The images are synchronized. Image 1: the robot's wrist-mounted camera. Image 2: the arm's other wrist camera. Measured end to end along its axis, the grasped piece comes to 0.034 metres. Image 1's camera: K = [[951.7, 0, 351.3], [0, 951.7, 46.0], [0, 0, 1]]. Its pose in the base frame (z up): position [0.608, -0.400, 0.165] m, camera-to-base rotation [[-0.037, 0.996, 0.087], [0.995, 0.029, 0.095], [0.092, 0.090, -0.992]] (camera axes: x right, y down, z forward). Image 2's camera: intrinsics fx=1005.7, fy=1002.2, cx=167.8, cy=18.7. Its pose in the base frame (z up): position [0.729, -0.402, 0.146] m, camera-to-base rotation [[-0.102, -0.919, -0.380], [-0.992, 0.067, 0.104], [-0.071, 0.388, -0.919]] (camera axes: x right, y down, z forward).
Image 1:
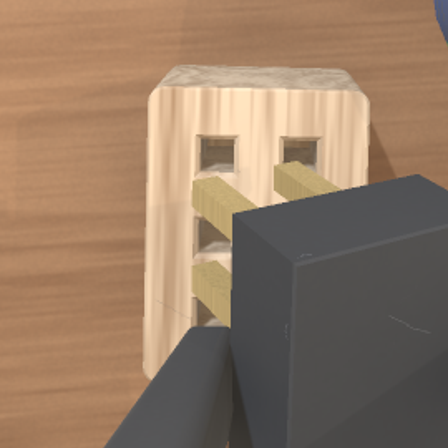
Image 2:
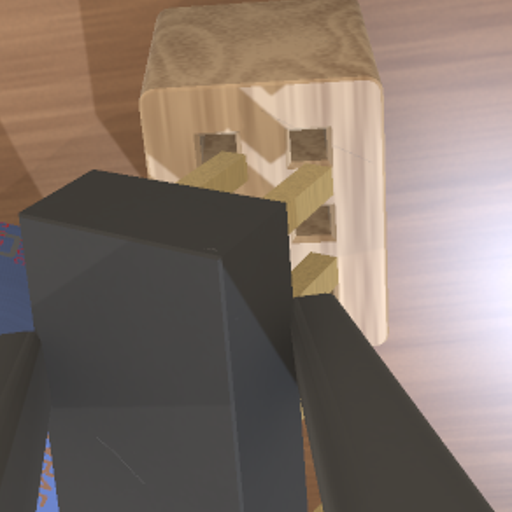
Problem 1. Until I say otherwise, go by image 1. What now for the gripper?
Swing the grasped piece's rear end 29° left and 9° toward the camera, pivoting on its leading end. Turn it 3° clockwise, as seen from its rear end. Move the grasped piece 0.0015 m right and 0.0011 m toward the camera. Then guide it straight in.
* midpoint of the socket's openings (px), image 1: (256, 238)
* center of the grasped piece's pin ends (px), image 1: (244, 265)
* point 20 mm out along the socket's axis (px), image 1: (255, 284)
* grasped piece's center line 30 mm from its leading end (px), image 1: (369, 377)
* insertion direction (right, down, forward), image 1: [-0.09, -0.09, 0.99]
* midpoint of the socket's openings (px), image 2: (269, 225)
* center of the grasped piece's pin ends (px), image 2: (282, 258)
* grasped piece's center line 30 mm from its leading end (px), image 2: (151, 380)
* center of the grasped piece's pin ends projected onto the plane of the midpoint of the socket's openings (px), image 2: (280, 218)
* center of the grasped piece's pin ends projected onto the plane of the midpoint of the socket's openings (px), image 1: (245, 245)
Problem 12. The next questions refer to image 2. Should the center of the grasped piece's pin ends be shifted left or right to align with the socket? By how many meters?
left, 0.0015 m
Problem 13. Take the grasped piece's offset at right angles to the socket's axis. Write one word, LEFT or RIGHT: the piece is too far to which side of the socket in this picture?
RIGHT
